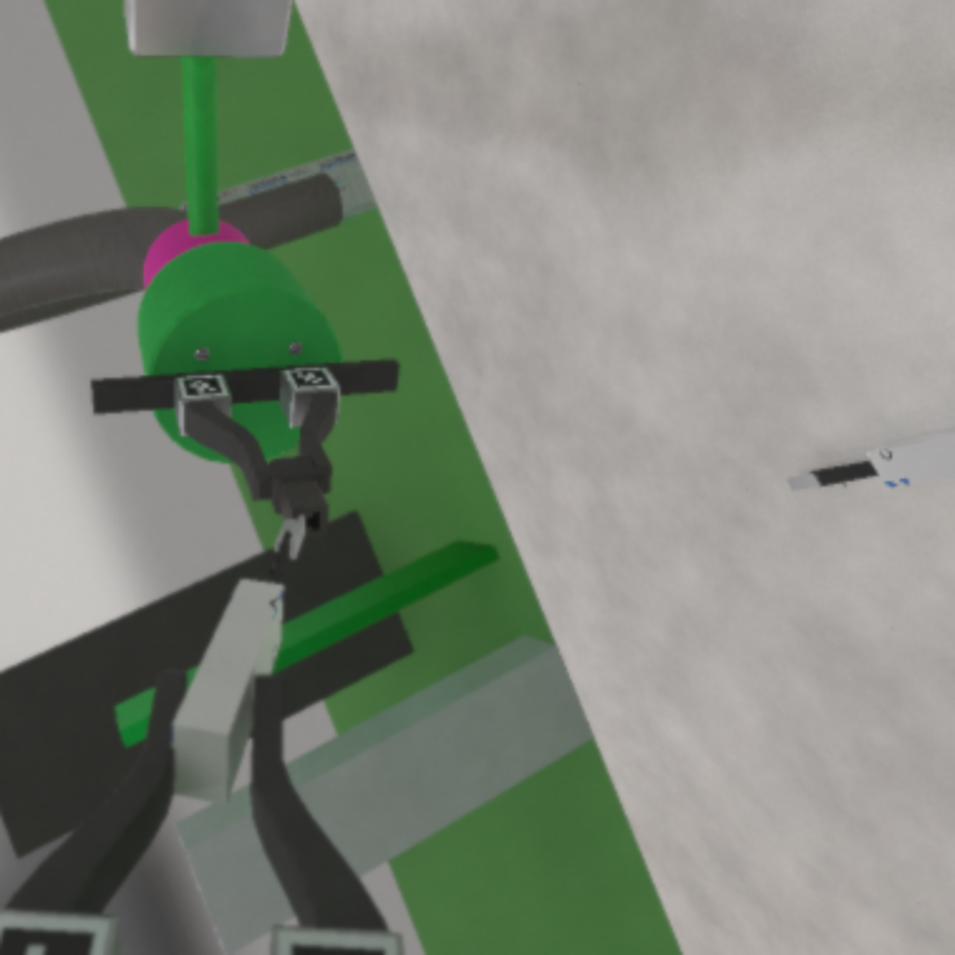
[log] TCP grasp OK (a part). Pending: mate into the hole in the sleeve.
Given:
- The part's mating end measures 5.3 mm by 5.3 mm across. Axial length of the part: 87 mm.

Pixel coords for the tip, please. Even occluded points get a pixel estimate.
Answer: [295, 523]
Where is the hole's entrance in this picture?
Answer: [309, 522]
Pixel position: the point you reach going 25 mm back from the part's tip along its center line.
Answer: [276, 570]
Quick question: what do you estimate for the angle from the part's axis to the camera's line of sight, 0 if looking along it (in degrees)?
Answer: 29
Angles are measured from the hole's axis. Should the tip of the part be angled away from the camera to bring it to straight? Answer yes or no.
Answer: no
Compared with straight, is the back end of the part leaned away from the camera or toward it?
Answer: Toward the camera
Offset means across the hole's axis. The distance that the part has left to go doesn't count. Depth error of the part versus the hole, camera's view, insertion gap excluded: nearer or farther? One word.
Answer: nearer
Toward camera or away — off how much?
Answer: 2.9 mm toward the camera.
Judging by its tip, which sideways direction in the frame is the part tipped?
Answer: Right
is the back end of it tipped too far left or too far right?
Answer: left
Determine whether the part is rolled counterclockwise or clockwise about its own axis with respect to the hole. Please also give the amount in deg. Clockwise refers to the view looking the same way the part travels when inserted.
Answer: Hard to tell from this view: somewhere between 13 degrees clockwise and 26 degrees counterclockwise. I'd look again from closer, or from another side.
